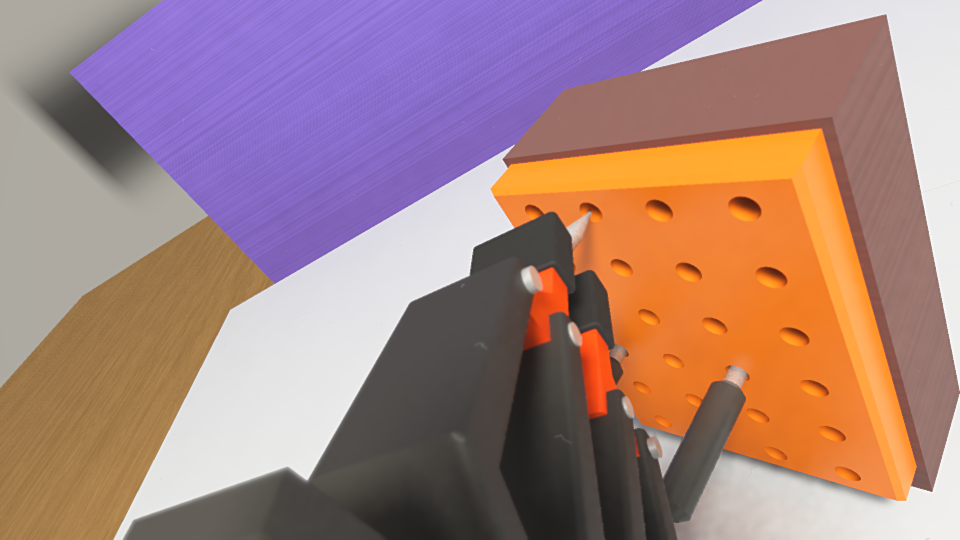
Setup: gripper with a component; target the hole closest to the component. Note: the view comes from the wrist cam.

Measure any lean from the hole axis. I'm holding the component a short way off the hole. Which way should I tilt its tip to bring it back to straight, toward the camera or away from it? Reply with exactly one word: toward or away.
away
